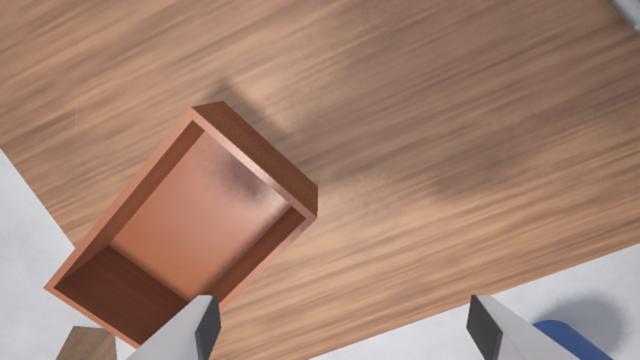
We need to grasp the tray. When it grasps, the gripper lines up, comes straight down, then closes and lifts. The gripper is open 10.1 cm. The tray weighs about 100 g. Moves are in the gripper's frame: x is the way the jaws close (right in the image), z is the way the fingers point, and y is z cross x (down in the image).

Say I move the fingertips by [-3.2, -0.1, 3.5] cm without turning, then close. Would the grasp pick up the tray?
No.

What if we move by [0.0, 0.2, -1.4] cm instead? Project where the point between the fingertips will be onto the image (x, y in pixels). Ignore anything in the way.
[346, 342]

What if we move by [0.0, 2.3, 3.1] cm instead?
[338, 307]

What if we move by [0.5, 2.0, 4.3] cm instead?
[346, 287]
